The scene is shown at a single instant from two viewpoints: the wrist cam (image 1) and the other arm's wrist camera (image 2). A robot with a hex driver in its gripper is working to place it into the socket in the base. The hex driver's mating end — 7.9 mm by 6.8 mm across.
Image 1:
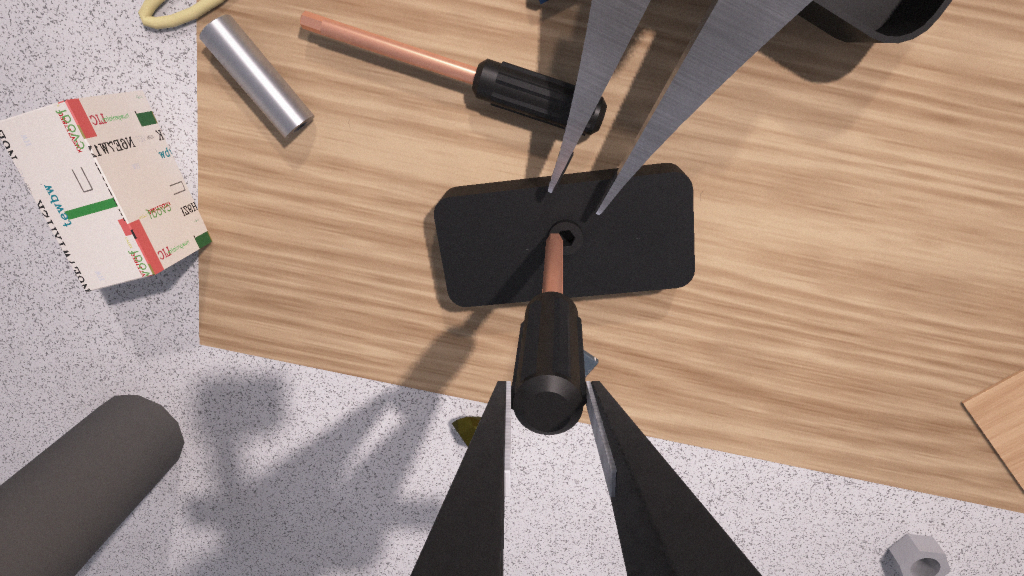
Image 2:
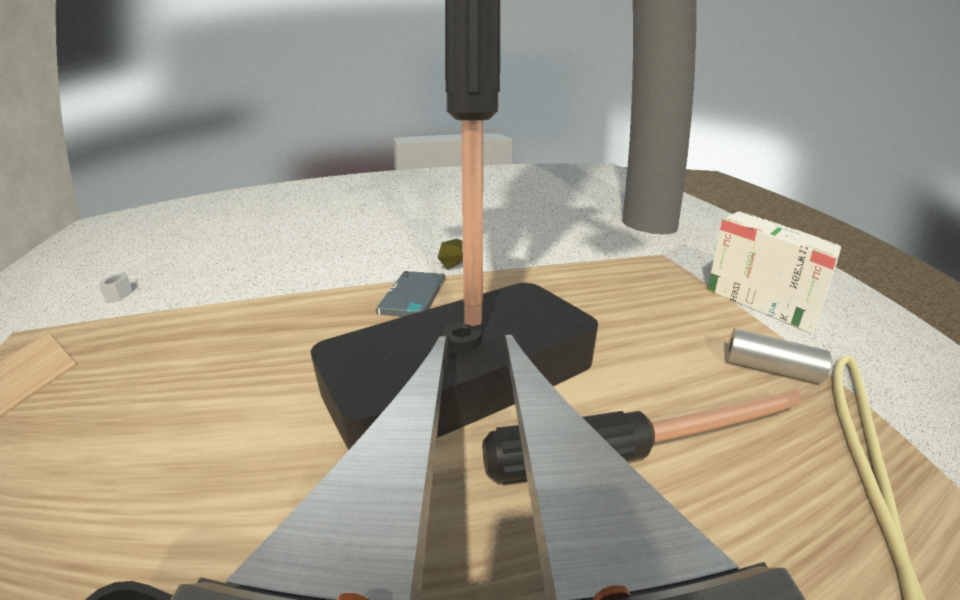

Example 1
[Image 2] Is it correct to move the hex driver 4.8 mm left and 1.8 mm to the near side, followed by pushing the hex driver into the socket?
No. Roll the hex driver 7 degrees counterclockwise, as seen from its rear end. Then make that move, and slide it straight in.
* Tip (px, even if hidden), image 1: (554, 240)
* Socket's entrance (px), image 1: (565, 238)
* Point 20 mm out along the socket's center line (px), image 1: (565, 252)
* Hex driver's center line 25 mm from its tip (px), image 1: (553, 257)
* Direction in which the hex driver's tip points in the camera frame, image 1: [0.08, -0.37, 0.92]
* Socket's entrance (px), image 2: (461, 331)
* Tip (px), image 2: (473, 322)
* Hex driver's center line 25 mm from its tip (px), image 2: (472, 267)
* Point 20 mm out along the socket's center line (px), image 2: (461, 288)
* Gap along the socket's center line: 3.4 mm
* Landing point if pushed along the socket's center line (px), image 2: (473, 329)
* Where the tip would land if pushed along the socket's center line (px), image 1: (554, 238)
